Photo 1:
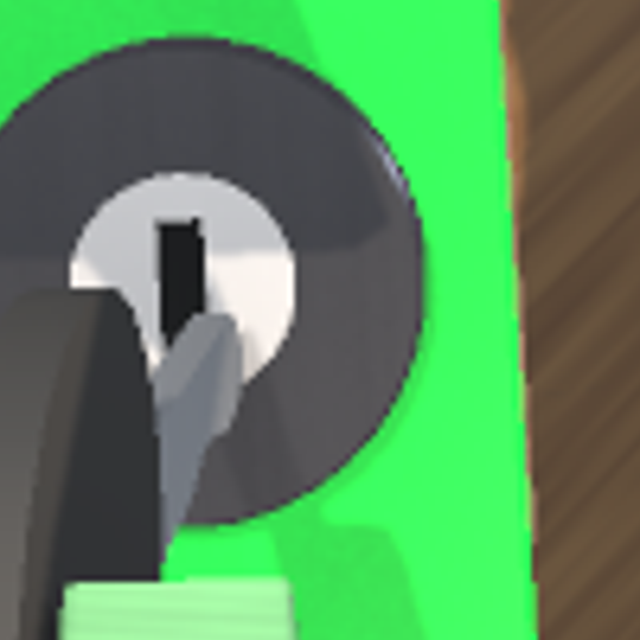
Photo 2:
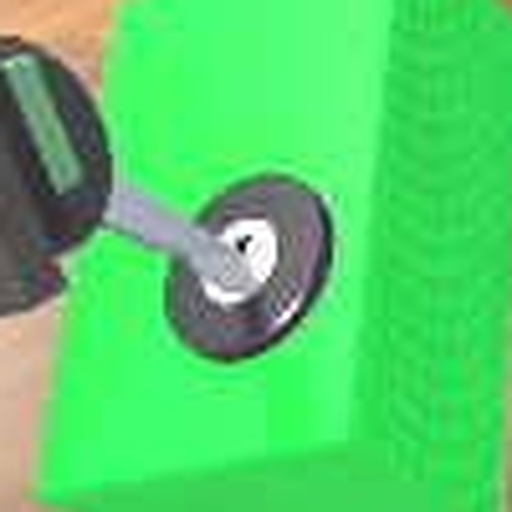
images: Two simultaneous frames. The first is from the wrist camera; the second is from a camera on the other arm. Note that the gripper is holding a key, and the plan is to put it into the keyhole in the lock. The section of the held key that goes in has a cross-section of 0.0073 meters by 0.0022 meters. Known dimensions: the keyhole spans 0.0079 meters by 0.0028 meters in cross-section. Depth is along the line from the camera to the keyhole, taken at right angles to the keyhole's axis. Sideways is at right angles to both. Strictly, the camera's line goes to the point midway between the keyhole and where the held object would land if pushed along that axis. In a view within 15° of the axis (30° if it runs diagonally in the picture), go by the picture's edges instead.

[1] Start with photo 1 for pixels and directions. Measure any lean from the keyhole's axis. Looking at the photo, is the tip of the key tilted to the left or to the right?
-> To the right.
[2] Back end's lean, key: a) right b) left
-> b
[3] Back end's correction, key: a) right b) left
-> a
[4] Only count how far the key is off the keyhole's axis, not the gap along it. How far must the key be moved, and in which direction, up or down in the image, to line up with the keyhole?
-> 4 mm up
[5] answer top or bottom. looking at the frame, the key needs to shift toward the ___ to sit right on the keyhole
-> top
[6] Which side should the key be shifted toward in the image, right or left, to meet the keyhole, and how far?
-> Left, 2 mm
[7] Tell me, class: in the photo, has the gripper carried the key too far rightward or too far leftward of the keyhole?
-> It has carried it too far rightward.
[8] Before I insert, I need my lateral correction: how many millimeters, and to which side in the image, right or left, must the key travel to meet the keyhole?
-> 2 mm, left
